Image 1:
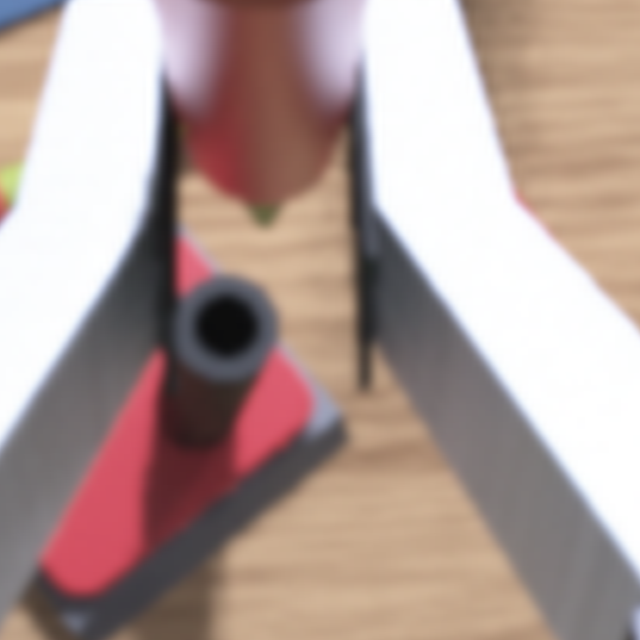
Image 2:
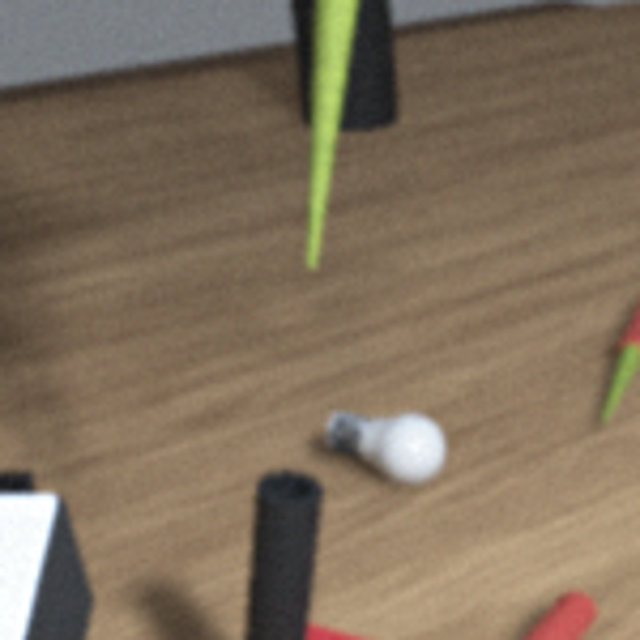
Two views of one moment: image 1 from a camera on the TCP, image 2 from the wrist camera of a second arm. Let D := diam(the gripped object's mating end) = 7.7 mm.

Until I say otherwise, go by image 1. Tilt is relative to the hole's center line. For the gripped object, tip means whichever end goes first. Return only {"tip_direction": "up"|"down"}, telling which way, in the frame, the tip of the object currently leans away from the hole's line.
{"tip_direction": "up"}

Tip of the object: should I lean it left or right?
Left.

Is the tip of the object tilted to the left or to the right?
The tip is tilted to the right.

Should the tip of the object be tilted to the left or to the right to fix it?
The tip should be tilted to the left.
